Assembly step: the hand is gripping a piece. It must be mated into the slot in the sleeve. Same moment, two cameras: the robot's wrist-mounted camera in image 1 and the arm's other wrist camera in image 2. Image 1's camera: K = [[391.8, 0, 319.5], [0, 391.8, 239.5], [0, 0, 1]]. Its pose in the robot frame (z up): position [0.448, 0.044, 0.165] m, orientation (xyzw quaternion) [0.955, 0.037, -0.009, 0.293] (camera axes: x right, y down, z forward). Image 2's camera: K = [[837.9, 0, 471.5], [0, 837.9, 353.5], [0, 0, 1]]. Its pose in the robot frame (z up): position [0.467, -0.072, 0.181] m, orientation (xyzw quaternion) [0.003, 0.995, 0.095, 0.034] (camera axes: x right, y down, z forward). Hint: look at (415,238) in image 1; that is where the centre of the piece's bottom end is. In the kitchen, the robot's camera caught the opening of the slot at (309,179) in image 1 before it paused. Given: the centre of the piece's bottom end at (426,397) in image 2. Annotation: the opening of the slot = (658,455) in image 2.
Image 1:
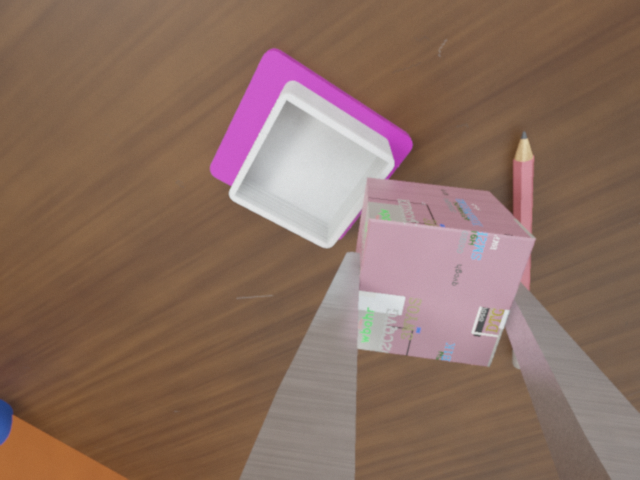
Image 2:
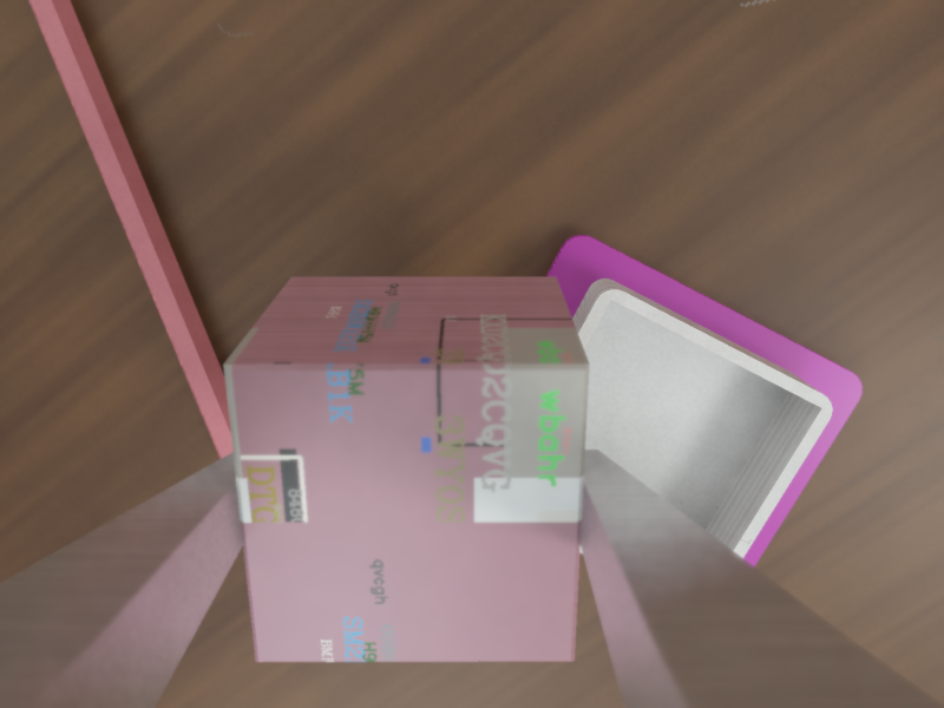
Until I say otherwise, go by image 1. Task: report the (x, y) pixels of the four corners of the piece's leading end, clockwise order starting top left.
(368,178), (486,192), (458,292), (353,279)
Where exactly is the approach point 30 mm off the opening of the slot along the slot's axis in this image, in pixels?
(303,219)
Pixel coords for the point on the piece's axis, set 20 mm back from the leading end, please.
(423,263)
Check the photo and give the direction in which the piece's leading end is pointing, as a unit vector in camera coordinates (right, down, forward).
[0.10, -0.41, 0.91]
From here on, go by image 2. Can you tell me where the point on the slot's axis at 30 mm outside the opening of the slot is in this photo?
(687,514)
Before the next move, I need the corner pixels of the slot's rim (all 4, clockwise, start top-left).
(611,299), (822,408), (702,601), (501,500)
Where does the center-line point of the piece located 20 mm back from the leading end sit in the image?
(420,448)
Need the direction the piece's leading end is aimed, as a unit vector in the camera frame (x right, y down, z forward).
[0.00, -0.34, 0.94]
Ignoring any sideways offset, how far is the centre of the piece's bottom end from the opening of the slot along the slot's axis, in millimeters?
14 mm
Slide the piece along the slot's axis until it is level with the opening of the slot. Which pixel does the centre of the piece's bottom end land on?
(435,379)
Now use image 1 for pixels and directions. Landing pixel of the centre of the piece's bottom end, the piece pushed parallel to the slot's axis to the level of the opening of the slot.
(410,219)
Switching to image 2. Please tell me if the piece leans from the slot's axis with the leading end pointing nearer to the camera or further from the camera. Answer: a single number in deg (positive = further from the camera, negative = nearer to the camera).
-9
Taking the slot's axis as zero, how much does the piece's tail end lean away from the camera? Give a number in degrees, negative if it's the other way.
9
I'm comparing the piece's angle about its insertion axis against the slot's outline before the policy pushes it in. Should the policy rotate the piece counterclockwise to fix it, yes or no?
No.
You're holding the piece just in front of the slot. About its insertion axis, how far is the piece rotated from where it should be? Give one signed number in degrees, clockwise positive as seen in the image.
-27°
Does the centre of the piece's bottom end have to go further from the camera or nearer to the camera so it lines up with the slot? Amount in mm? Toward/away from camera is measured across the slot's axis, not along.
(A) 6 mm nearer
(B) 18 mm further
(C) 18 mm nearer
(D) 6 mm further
B
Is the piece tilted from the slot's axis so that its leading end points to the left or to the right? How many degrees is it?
3 degrees left
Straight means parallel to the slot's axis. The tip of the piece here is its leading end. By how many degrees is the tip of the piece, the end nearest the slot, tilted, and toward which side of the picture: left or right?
3° to the left
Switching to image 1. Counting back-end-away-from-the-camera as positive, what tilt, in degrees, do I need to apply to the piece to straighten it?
10 degrees
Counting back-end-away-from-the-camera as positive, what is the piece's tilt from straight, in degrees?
-10 degrees
